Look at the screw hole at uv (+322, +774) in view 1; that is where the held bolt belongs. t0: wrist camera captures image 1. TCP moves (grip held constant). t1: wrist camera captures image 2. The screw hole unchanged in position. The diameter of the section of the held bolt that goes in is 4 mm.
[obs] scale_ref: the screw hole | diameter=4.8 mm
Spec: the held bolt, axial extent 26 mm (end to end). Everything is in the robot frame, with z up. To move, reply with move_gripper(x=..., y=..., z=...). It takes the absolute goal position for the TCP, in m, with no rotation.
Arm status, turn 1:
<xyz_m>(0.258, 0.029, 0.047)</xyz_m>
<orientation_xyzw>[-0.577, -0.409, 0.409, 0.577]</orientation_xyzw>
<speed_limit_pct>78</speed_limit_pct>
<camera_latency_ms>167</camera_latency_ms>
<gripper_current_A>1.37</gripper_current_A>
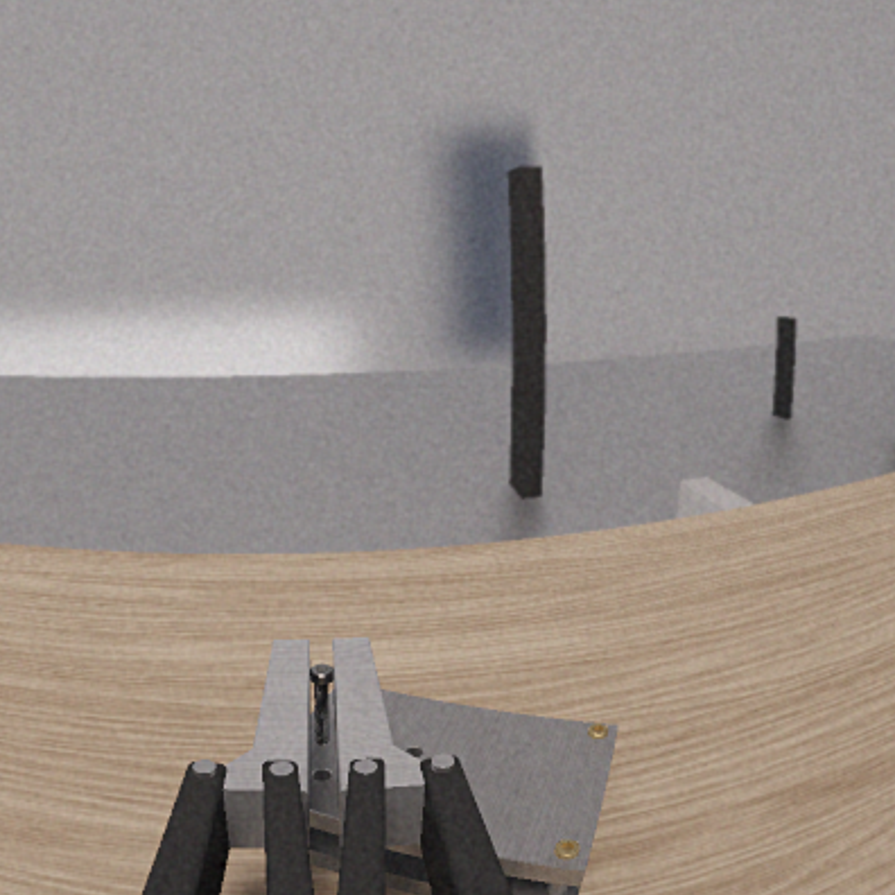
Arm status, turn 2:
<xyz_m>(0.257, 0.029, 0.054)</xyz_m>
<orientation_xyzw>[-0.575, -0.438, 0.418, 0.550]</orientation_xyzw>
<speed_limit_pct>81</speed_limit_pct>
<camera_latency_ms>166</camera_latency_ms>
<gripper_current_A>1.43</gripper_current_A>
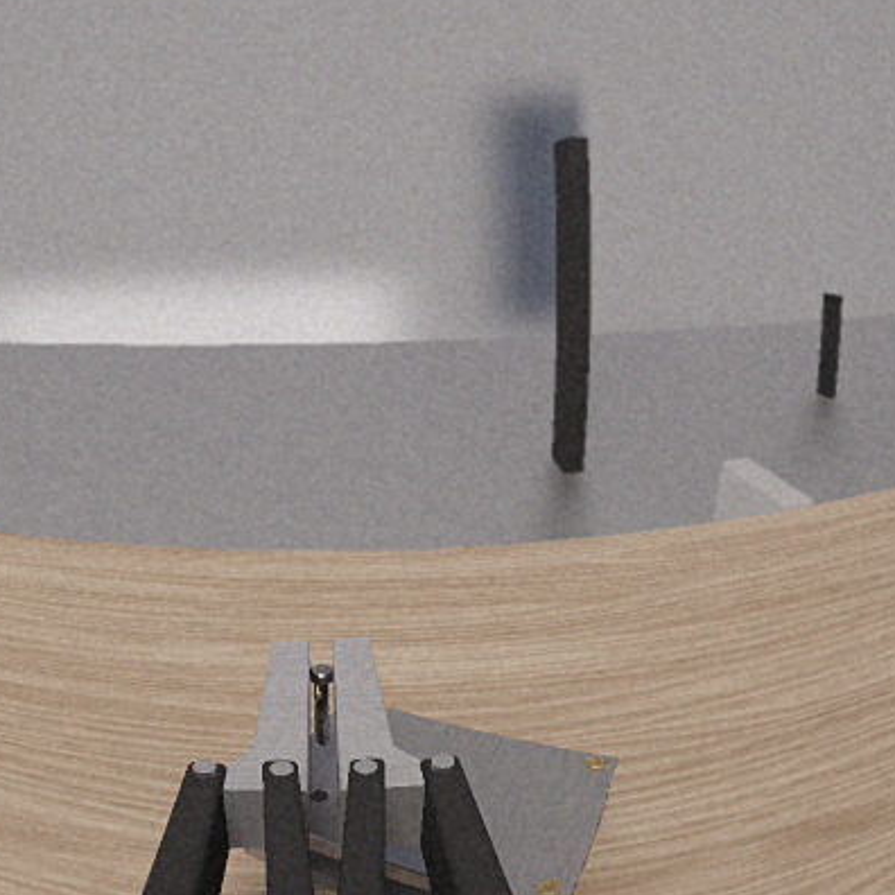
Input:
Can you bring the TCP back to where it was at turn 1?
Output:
move_gripper(x=0.258, y=0.029, z=0.047)
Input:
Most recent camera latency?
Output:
166 ms
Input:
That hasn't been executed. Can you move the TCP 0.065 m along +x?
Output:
move_gripper(x=0.322, y=0.029, z=0.054)
